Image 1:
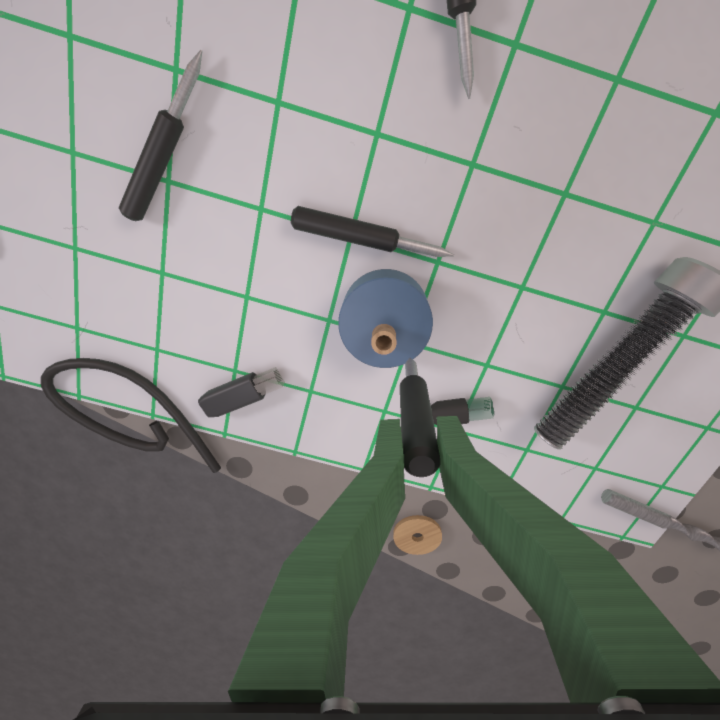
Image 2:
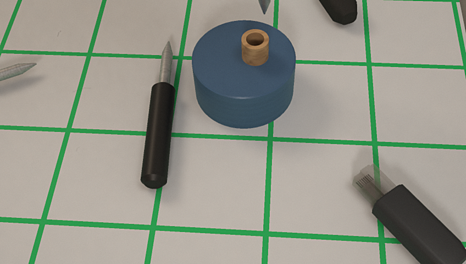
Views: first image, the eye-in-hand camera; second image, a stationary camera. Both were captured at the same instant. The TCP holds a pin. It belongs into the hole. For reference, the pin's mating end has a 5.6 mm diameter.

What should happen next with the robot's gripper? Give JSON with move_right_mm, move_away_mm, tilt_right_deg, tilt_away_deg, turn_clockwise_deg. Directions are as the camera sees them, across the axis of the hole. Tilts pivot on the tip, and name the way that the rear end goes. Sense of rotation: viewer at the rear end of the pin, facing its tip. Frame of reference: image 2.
{"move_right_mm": -4.1, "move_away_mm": -14.6, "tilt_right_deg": 0, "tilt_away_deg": 1, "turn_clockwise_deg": 0}
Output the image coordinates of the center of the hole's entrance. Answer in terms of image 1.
(383, 342)
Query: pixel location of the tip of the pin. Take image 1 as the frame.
(410, 358)
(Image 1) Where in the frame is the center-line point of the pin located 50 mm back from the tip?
(415, 408)
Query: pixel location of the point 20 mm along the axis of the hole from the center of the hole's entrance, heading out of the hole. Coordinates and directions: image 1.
(383, 358)
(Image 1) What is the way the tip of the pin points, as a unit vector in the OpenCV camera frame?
[0.07, -0.40, 0.91]
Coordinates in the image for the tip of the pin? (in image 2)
(264, 13)
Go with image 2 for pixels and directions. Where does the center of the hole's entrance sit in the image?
(255, 39)
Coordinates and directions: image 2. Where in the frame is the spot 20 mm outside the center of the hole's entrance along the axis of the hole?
(255, 6)
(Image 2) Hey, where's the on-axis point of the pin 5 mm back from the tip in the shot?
(264, 6)
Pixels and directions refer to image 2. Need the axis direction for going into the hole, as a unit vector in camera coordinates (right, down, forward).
[0.03, 0.57, 0.82]
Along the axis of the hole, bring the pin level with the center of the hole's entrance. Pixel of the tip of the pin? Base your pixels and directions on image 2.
(264, 16)
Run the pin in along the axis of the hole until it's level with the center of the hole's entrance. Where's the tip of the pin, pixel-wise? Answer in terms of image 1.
(409, 357)
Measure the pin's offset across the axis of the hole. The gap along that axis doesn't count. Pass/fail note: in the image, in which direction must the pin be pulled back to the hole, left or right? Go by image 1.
Left
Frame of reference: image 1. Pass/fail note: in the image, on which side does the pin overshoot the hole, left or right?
Right
